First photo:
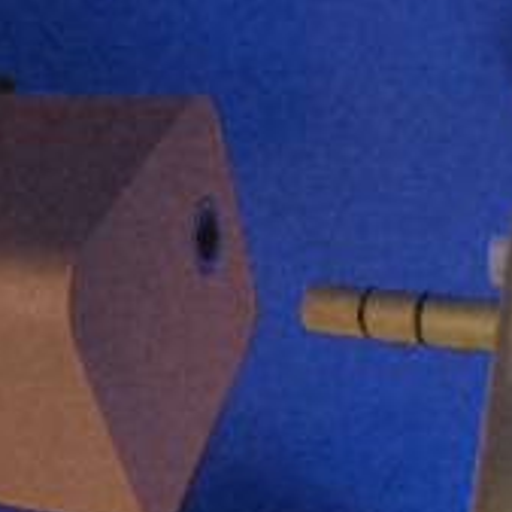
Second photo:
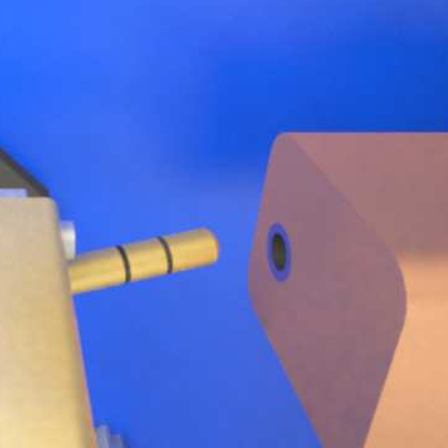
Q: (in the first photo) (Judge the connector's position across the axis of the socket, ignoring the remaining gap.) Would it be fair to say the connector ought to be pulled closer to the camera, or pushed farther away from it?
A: pushed
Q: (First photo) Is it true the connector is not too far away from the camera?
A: Yes
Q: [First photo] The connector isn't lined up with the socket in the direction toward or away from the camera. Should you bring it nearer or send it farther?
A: Farther
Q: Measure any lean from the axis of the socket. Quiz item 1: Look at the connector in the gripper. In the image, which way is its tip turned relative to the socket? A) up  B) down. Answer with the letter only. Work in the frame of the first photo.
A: A
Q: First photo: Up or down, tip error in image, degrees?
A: Up 3°
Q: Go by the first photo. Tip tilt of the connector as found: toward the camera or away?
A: As found, the tip is tilted 13° away from the camera.
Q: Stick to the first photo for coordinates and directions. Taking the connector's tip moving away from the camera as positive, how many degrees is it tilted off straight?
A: 13°
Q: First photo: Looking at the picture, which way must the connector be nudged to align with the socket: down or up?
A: Up
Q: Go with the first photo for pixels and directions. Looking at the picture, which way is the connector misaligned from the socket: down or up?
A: Down
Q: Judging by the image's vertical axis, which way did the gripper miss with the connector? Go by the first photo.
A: Down
